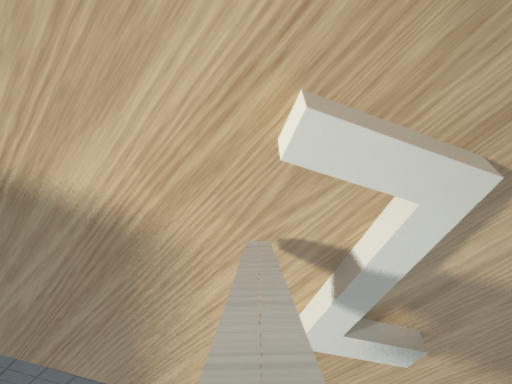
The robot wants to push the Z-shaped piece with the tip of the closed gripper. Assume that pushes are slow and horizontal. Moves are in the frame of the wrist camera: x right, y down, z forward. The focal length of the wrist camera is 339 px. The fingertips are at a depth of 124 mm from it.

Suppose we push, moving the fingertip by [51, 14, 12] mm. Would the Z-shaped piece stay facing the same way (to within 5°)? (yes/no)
yes

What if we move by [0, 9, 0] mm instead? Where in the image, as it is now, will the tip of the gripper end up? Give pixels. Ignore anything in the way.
[258, 270]

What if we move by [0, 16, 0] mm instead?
[258, 287]
